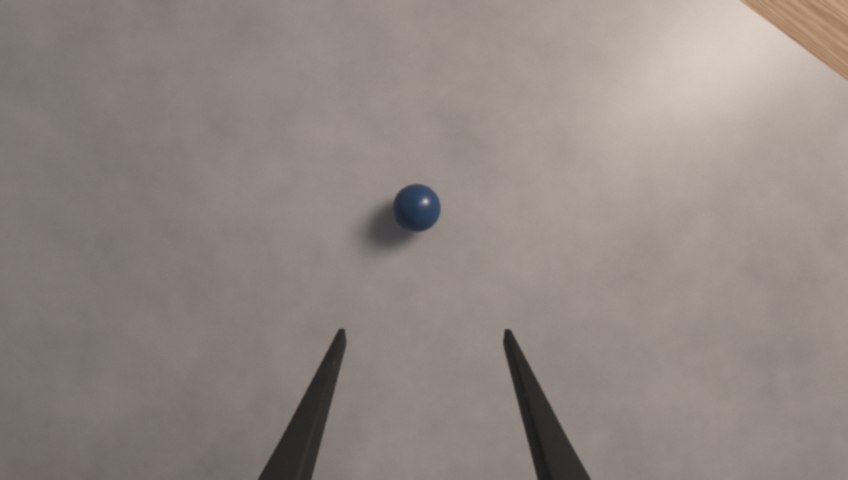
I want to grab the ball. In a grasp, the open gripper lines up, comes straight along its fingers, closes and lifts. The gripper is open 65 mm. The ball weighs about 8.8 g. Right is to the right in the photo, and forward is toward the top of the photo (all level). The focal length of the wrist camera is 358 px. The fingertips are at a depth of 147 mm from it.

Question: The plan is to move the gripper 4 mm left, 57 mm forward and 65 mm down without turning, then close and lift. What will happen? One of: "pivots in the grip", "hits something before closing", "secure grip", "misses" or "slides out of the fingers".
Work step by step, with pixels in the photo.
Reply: Open fingertips: (362, 212) and (472, 212)
Their height above the table: 26 mm
Way in: clear.
The fingers overlap it by 4 mm from their tips.
They meet a corner or a slope.
That's too steep for friction to hold.
Answer: slides out of the fingers
